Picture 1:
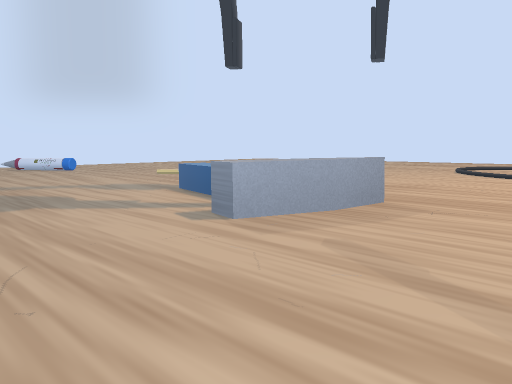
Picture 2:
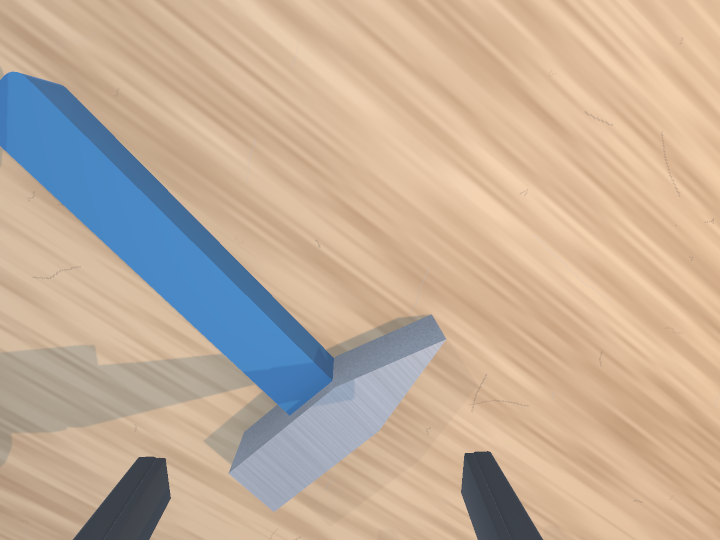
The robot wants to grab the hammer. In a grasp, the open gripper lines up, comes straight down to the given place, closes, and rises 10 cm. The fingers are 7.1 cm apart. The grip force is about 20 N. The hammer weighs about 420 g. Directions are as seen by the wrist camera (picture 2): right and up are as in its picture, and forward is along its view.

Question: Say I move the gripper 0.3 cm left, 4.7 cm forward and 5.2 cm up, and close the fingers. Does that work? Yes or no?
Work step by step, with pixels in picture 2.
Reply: Open fingertips: (221, 264) and (419, 264)
Their height above the table: 1.7 cm
Way in: a finger hits the hammer at (216, 280).
Answer: No

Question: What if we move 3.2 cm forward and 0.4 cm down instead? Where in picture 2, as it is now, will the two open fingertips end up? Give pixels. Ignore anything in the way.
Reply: (217, 437) and (436, 434)

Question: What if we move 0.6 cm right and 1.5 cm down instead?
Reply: (192, 538) and (484, 531)

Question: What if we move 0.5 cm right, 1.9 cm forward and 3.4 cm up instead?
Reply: (219, 324) and (463, 323)

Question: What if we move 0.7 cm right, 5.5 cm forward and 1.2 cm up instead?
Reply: (256, 369) and (443, 368)
